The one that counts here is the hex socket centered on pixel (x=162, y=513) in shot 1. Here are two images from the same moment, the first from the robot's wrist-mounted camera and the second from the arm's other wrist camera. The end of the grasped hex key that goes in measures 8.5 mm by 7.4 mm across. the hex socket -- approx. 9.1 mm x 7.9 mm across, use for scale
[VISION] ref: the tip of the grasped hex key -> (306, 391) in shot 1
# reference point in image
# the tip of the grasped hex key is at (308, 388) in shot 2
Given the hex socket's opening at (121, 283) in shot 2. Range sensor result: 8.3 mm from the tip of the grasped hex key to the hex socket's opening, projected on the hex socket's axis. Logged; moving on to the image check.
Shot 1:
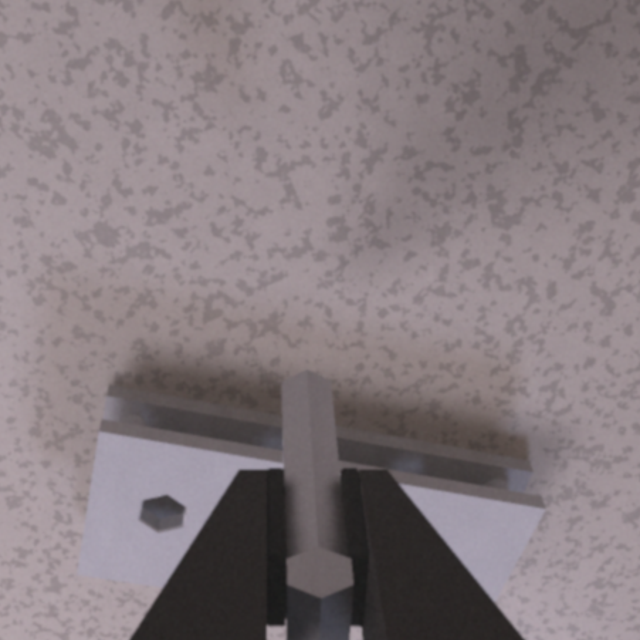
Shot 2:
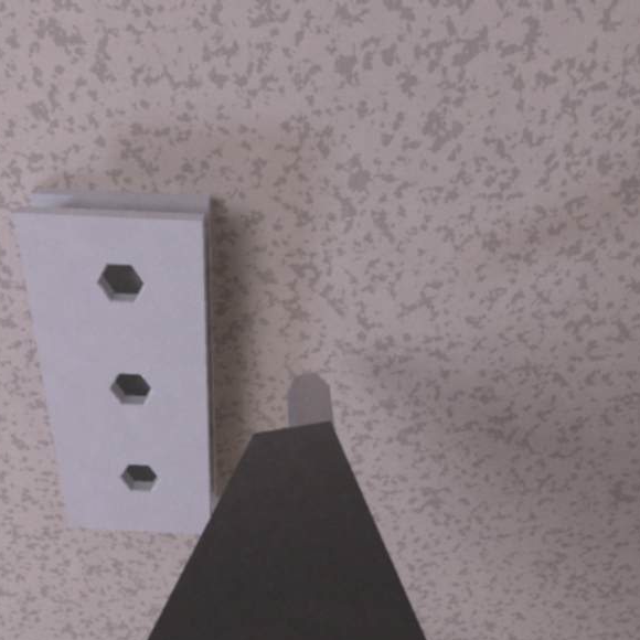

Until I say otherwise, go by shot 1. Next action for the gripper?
Swing the grasped hex key's back end 3 degrees to the far side, pivoting on its tip. Roll it 13 degrees clockwise, as seen from its back end. Shift the grasped hex key 22.9 mm left and 34.2 mm to the far side. Then push it straight in.

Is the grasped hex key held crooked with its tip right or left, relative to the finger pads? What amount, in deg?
0 degrees
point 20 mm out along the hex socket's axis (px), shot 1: (153, 596)
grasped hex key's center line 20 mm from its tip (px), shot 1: (310, 469)
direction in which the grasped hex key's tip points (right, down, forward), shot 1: [0.00, -0.58, 0.81]
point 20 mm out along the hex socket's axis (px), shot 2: (97, 335)
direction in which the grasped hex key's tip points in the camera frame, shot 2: [0.00, -0.58, 0.81]
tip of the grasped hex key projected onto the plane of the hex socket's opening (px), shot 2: (308, 366)
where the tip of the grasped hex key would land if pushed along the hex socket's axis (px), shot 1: (304, 361)
